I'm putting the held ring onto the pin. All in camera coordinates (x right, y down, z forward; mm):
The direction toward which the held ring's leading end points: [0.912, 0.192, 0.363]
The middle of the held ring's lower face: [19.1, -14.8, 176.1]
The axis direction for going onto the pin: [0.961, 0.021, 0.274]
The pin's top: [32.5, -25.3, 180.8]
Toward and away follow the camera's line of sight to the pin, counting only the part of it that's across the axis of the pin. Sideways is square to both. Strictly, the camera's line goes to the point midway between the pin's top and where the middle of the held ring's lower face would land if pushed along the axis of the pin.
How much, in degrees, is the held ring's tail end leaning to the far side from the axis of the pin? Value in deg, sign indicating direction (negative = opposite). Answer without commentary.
-4
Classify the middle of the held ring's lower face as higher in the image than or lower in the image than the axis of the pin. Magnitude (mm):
10.7 mm lower
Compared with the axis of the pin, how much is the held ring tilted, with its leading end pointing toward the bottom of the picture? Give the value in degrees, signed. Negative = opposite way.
11
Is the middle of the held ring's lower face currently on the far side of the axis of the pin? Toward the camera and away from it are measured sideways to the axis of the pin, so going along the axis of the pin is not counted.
No
